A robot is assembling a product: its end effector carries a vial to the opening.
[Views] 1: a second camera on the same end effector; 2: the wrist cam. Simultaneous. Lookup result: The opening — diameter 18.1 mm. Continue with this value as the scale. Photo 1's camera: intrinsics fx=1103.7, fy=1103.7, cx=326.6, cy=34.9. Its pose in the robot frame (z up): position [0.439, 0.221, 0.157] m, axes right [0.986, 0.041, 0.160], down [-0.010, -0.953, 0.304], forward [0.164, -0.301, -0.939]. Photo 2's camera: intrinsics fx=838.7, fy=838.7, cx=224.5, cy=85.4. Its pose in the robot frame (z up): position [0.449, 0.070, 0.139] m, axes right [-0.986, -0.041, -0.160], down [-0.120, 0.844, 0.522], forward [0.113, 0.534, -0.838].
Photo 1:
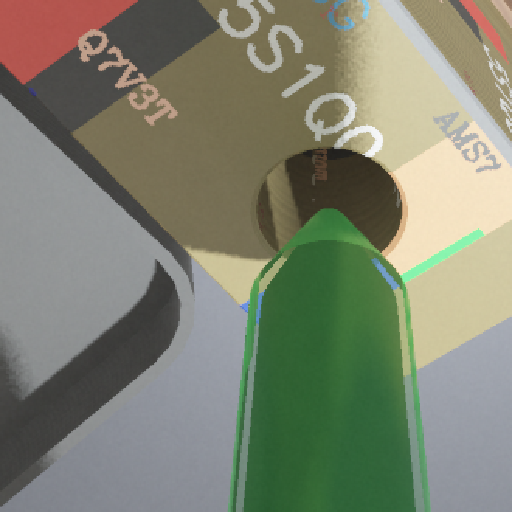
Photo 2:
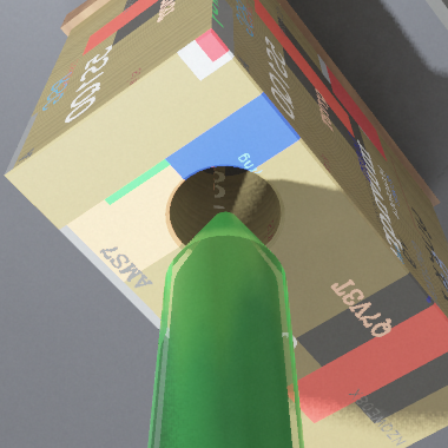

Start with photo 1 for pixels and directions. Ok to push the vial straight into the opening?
Yes. It's lined up and straight, so slide it straight in.
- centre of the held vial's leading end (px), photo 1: (328, 223)
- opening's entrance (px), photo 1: (329, 213)
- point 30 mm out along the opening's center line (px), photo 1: (329, 387)
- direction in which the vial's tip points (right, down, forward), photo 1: [0.00, -0.42, 0.91]
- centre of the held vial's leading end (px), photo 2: (225, 223)
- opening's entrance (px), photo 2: (225, 216)
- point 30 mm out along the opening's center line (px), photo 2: (225, 347)
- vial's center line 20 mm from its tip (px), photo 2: (225, 306)
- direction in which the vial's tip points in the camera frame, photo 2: [0.00, -0.42, 0.91]
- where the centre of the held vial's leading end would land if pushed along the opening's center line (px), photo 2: (225, 216)
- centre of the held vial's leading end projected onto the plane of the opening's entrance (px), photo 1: (328, 214)
